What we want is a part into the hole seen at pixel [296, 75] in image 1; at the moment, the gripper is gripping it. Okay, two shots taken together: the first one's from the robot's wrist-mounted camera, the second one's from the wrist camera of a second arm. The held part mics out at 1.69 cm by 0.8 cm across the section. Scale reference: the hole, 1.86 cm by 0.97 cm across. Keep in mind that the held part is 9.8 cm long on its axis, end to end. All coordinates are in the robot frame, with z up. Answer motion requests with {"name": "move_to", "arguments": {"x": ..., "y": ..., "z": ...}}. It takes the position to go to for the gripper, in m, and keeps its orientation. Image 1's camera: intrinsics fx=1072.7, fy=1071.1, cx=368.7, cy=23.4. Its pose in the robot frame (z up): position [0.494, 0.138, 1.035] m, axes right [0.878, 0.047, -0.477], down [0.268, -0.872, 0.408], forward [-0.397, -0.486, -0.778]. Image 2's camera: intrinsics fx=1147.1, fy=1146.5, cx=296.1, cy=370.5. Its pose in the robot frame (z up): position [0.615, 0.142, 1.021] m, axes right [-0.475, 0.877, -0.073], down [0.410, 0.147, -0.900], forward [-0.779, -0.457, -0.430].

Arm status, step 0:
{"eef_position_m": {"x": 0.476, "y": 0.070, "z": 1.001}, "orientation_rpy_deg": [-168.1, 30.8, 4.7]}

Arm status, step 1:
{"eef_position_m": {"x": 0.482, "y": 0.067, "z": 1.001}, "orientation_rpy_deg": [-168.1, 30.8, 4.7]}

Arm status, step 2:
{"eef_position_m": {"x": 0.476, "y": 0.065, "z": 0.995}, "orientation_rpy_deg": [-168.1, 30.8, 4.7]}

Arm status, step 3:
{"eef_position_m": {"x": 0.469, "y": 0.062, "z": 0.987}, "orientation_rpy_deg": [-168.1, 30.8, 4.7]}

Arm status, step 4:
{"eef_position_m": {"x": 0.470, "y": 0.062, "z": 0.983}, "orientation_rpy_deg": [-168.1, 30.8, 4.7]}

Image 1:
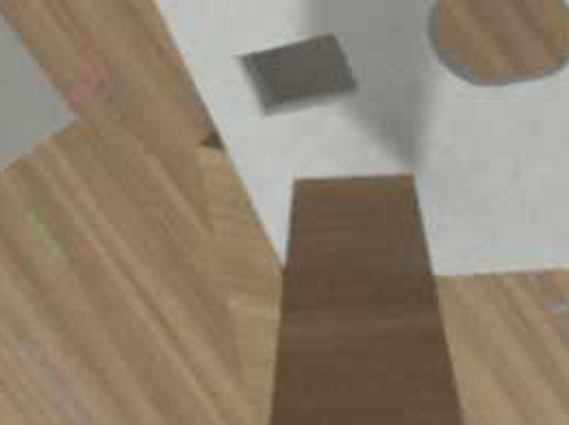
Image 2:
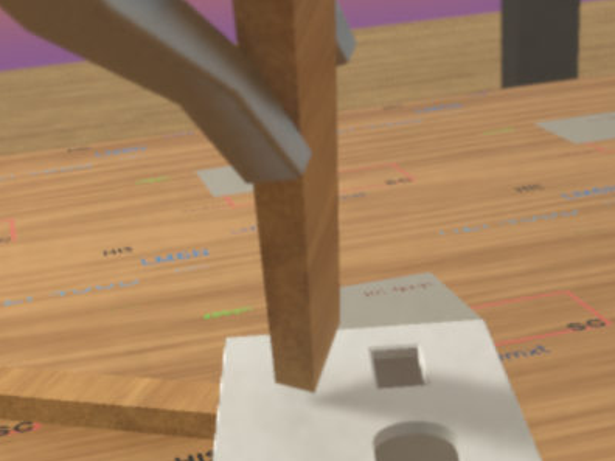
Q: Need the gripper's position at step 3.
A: {"x": 0.469, "y": 0.062, "z": 0.987}
